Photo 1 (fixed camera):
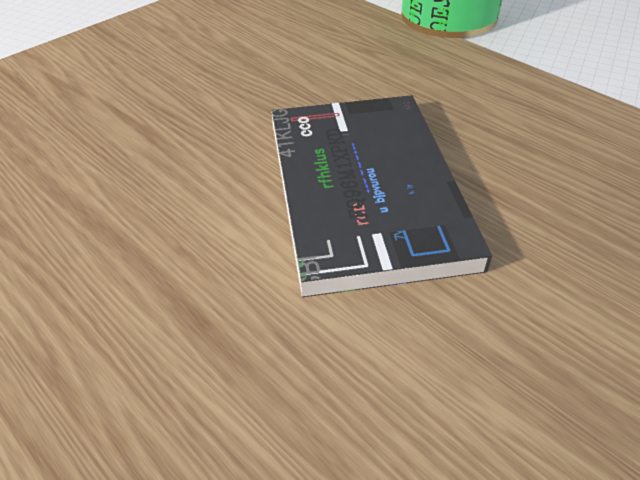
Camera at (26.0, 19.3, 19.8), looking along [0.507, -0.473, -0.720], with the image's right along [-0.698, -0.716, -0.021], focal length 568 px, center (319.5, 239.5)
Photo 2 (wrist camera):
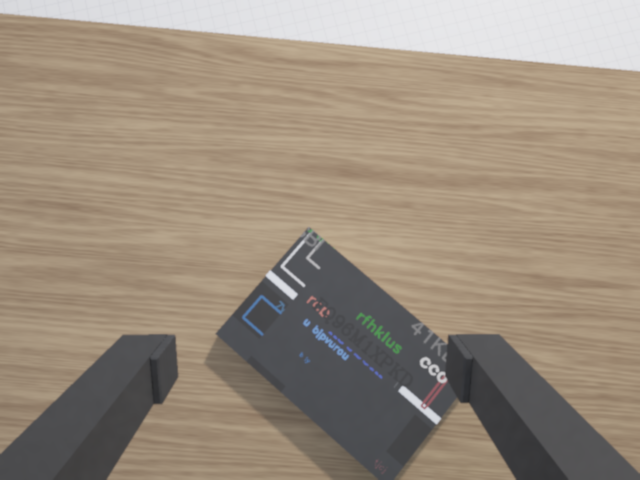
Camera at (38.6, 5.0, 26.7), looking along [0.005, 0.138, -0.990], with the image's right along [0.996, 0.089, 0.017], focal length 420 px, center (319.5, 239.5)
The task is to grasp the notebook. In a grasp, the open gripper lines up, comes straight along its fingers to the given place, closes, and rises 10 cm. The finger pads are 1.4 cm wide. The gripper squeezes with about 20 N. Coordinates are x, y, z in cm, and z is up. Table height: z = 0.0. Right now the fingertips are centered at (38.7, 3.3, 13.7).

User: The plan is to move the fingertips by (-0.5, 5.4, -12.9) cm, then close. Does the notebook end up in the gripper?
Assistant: No.

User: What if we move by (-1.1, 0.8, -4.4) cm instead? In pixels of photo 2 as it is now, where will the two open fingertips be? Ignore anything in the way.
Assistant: (186, 317) and (385, 317)

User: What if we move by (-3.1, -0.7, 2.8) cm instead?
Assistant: (1, 390) and (349, 388)
